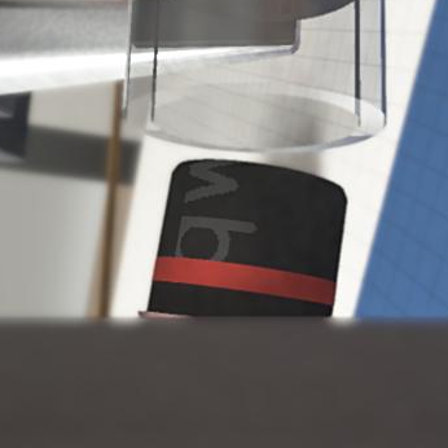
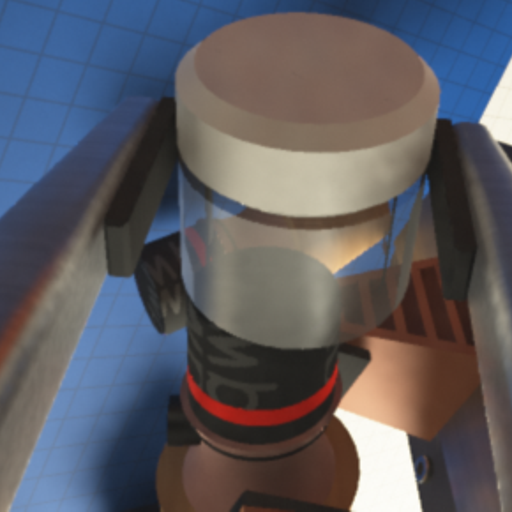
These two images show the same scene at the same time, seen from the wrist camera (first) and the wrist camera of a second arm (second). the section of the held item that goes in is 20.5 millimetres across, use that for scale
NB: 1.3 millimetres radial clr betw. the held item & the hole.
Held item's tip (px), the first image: (261, 180)
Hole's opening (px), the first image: (256, 124)
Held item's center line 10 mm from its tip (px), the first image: (248, 266)
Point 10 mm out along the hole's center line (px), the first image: (254, 212)
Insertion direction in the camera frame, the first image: [0.00, -0.98, 0.20]
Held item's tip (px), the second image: (265, 289)
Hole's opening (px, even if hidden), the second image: (297, 258)
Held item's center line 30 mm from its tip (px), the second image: (260, 455)
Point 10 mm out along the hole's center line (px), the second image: (293, 313)
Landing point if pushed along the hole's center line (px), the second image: (266, 257)
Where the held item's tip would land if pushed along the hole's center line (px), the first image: (262, 133)

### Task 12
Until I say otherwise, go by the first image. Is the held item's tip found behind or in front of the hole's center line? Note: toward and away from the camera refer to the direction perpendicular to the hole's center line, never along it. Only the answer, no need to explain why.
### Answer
Behind

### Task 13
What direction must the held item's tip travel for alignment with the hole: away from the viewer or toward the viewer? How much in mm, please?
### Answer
Toward, 4 mm

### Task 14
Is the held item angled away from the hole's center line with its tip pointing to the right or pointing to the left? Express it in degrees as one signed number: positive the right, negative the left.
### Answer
+8

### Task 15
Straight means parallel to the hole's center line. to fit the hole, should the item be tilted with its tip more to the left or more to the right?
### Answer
left

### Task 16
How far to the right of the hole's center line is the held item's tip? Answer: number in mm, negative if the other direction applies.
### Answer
+1

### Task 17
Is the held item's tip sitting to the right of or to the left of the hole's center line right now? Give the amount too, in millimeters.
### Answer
Right, 1 mm

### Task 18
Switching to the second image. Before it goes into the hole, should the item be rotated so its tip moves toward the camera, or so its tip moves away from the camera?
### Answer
It should be rotated so its tip moves toward the camera.

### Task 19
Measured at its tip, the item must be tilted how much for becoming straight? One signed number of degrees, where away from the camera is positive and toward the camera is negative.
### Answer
-7°

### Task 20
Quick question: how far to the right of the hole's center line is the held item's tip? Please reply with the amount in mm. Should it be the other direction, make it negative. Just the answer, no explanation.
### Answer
-4
